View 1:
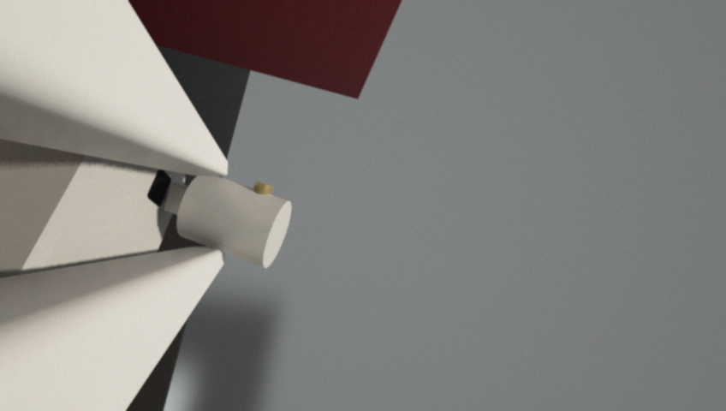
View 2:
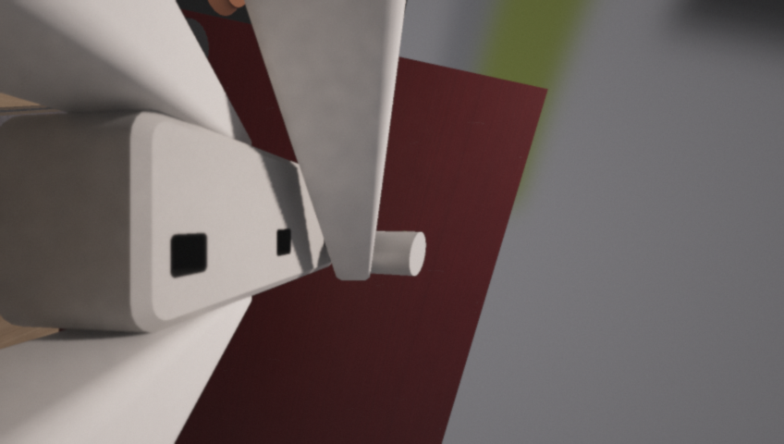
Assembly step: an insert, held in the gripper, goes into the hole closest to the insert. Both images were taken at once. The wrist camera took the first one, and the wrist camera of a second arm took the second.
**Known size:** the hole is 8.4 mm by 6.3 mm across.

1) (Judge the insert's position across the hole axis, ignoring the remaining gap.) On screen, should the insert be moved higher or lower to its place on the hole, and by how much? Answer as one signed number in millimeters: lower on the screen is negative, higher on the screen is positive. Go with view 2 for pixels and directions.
+5 mm
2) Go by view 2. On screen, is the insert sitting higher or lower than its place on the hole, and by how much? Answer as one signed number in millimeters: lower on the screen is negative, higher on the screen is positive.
-5 mm
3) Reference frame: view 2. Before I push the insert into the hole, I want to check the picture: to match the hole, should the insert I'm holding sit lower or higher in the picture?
higher
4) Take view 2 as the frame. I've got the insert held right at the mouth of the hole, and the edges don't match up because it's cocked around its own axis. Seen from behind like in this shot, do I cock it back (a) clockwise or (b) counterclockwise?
a
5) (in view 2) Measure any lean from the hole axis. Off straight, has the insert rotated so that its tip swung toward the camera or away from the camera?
Away from the camera
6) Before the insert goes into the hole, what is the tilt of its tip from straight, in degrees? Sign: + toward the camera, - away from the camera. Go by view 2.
-12.3°
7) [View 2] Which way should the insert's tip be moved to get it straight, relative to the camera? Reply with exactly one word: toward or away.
toward
